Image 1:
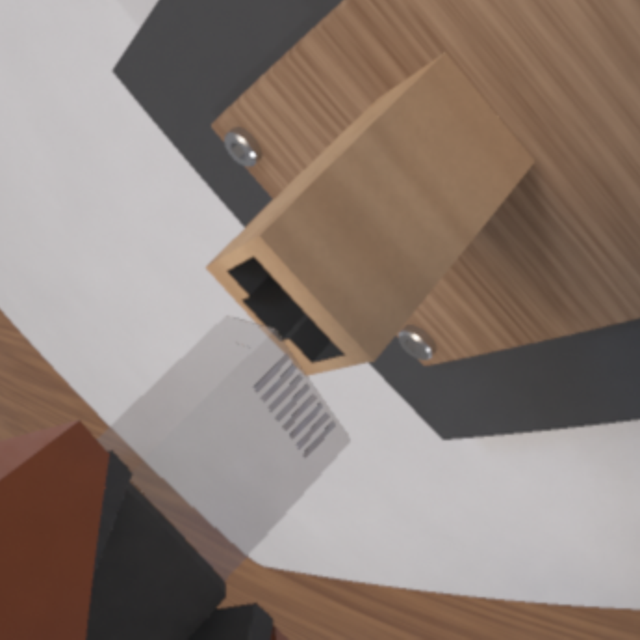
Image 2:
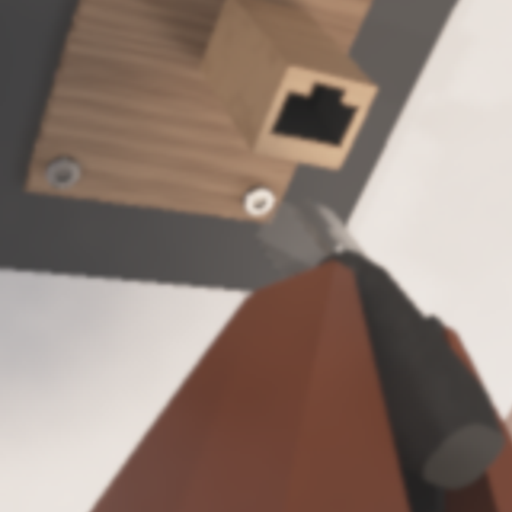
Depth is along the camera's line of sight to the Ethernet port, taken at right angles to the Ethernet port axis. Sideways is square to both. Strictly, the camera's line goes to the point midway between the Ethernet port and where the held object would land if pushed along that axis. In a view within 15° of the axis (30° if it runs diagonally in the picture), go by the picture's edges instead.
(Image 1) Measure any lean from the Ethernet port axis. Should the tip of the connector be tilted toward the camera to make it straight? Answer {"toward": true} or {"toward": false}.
{"toward": false}

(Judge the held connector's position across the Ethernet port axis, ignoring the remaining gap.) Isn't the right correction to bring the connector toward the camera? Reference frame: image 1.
No

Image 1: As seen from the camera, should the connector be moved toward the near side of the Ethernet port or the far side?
far

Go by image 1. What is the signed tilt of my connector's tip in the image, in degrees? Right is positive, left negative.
3°

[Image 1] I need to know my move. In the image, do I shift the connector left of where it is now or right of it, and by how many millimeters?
Left of it, 3.9 mm

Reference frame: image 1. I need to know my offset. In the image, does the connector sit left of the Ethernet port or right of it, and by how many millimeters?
Right of it, 3.9 mm

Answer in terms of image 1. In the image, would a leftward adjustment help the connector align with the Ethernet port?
Yes
